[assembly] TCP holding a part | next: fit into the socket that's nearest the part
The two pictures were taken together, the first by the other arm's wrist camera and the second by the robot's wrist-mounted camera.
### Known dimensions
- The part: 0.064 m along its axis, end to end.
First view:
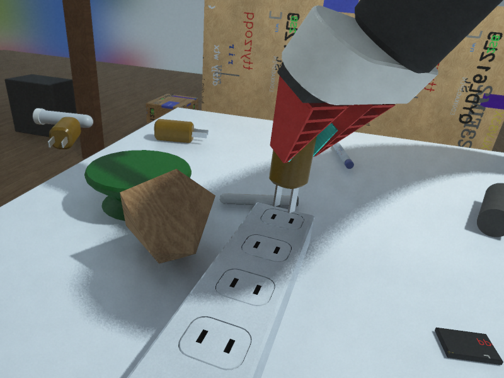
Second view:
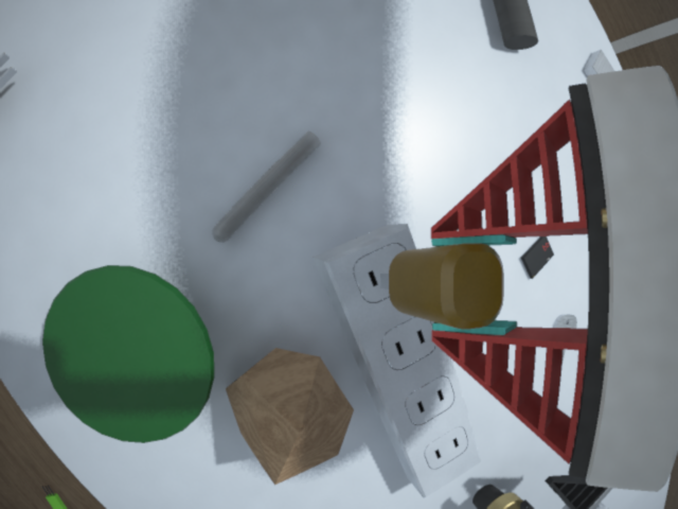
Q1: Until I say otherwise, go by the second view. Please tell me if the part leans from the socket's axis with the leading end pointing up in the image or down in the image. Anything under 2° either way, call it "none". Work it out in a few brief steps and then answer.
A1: Leading end at [395, 280]
50 mm back along its center line: [454, 284]
If it were straight, that would be at [459, 300]
The difference has a component of 13.5 px up in the image
At about 3.13 px/mm, that's 13.5 / 3.13 = 4.3 mm
Its rear end leans asin(4.3 / 50) = 5° that way, so its leading end points down in the image
Final answer: down
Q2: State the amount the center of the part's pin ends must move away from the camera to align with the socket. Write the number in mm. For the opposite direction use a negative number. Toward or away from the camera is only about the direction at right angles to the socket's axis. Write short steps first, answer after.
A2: The second view: leading end at [395, 280], socket at [384, 273]
The first view: leading end at [283, 209], socket at [282, 218]
Let g be the gap along the axis, d the offset away from the second view's camera, and s the offset downward in the second view
s ≈ 1.8 mm
In the second view it looks 5.3 mm out along the axis: 0.41 g + 0.91 d - 0.01 s = 5.3
In the first view it looks 6.6 mm out along the axis: 0.87 g - 0.38 d - 0.32 s = 6.6
Solving: g = 9.0 mm, d = 1.8 mm
Final answer: -1.8
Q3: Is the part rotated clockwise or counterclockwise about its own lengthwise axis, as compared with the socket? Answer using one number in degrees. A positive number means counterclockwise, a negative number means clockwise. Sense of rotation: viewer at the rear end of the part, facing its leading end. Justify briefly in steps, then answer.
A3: Across its leading end, its midline runs from [395, 273] to [395, 287]
Matched to the socket, that would run from [392, 273] to [398, 286]
So it's rolled about 23° clockwise
Final answer: -23
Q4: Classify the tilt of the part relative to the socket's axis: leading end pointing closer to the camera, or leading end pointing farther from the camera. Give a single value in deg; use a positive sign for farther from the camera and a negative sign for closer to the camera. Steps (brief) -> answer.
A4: If it were straight, the part would be seen about 26° from end-on
It's seen about 22° from end-on
Its rear end leans 26 - 22 = 4° closer to the camera, so its leading end points farther from the camera
Final answer: 4
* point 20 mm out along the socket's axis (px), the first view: [286, 193]
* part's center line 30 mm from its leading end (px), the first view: [290, 166]
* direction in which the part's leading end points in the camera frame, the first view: [-0.12, 0.93, 0.35]
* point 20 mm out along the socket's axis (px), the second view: [403, 278]
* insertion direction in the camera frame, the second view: [-0.29, -0.07, 0.95]
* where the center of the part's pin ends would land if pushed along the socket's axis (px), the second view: [387, 277]
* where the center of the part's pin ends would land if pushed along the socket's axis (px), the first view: [281, 220]
